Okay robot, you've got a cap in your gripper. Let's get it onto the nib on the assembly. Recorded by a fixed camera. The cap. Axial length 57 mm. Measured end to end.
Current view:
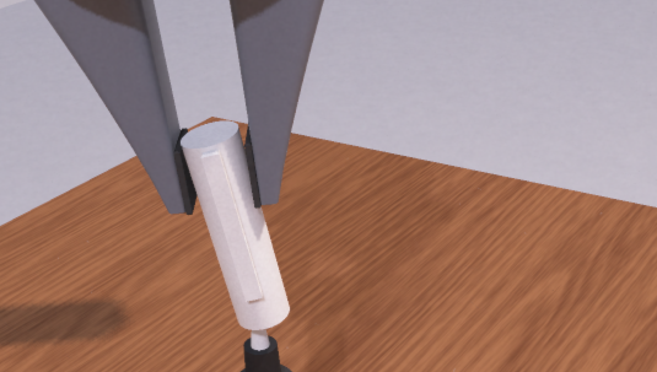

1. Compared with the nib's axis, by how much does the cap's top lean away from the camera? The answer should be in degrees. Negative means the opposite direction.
-0.8
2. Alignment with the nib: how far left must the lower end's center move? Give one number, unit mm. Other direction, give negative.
2.0
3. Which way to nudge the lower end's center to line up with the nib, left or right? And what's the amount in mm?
left, 2.0 mm
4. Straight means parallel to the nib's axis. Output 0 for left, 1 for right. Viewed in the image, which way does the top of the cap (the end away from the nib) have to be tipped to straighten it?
1
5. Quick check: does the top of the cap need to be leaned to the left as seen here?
No.
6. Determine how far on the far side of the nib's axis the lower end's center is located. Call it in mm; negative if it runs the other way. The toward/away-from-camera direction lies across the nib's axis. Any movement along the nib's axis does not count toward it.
-2.7
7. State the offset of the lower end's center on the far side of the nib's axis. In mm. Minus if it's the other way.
-2.7
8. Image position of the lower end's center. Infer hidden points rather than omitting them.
[263, 314]
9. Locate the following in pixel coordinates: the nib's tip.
[257, 320]
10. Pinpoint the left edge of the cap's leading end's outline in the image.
[238, 320]
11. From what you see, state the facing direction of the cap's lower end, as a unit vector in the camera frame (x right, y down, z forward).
[0.26, 0.82, 0.51]
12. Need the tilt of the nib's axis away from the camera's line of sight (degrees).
56.2°
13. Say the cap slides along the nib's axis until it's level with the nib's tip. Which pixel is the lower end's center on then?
[265, 324]
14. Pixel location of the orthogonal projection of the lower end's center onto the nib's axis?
[256, 310]
